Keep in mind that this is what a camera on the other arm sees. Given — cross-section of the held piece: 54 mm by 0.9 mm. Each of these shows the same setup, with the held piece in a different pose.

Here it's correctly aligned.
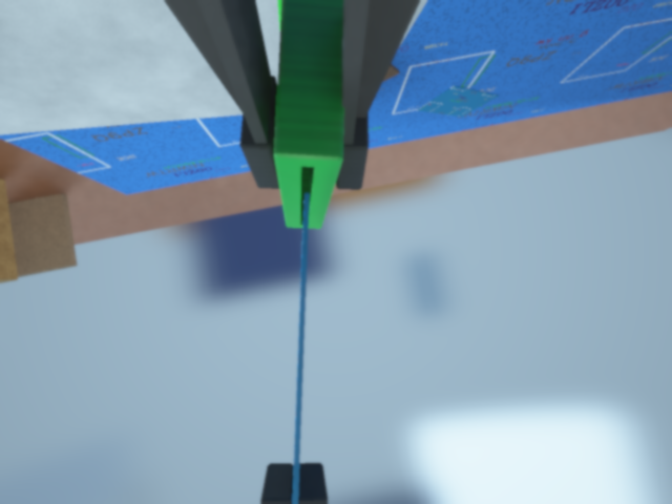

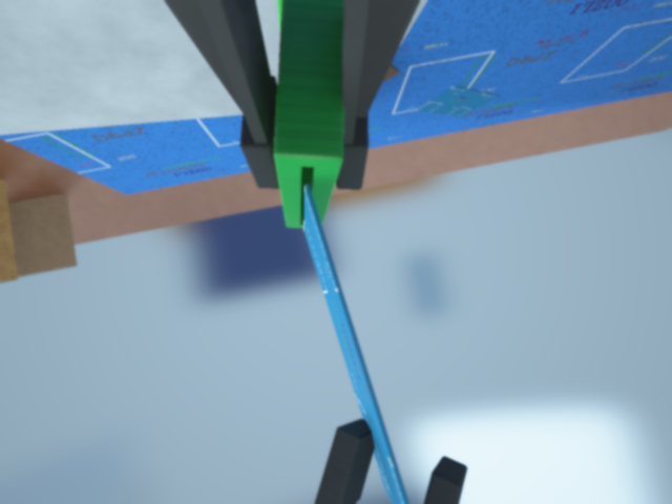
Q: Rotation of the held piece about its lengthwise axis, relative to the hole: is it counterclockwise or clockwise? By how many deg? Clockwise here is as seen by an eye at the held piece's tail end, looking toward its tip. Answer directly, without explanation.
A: counterclockwise, 1°
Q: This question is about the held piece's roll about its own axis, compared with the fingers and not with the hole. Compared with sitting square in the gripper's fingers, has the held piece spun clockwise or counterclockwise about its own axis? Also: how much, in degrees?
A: clockwise, 34°
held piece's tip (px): (305, 212)
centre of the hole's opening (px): (305, 204)
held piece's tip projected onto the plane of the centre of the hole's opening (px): (305, 210)
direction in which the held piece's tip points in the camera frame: [-0.30, -0.95, 0.08]
